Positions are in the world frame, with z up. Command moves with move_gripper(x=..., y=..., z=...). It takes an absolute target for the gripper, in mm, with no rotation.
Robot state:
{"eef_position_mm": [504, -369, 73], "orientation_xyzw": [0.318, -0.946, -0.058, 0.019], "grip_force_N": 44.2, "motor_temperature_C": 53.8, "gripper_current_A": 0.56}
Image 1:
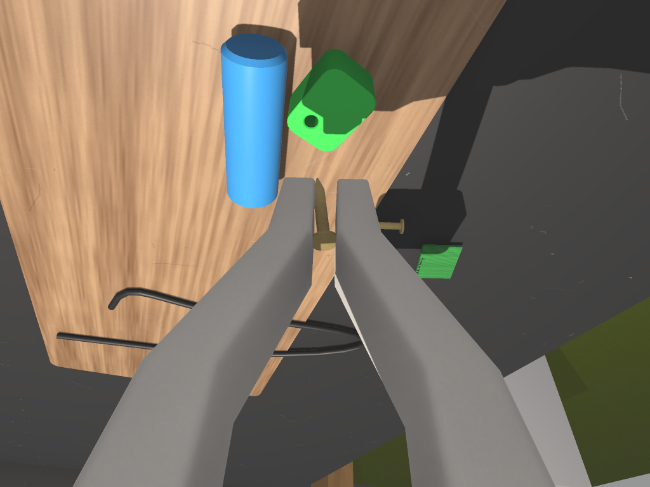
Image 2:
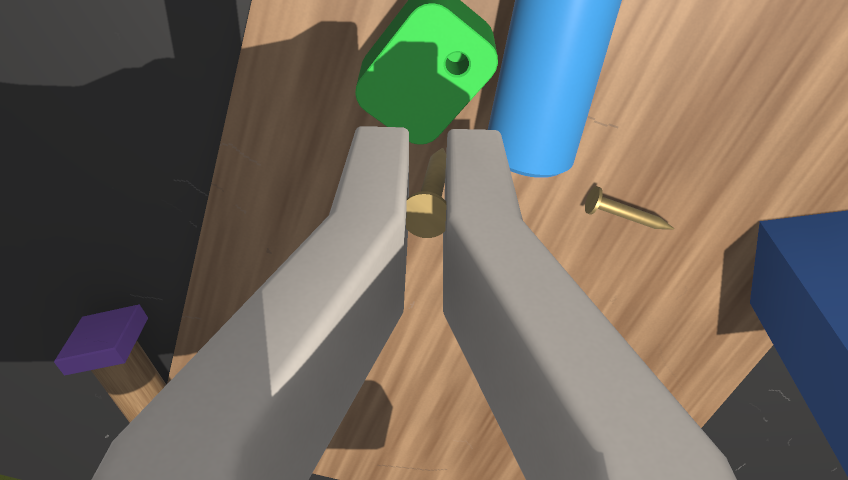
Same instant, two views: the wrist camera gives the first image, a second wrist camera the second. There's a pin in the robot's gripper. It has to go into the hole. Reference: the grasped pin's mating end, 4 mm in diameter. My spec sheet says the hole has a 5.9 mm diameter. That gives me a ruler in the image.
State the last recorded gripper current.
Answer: 0.56 A
